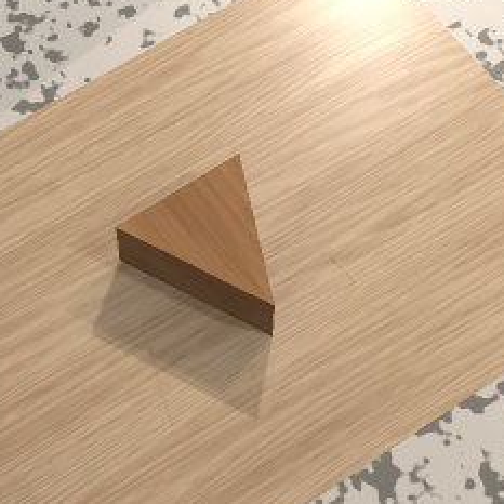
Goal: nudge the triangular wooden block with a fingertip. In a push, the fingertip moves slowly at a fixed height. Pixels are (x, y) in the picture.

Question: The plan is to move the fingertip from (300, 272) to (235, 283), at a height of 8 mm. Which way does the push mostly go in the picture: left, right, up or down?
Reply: left

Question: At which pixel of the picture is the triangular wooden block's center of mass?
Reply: (209, 244)

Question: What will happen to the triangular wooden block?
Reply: It slides, and turns clockwise by about 30° (seen from above).
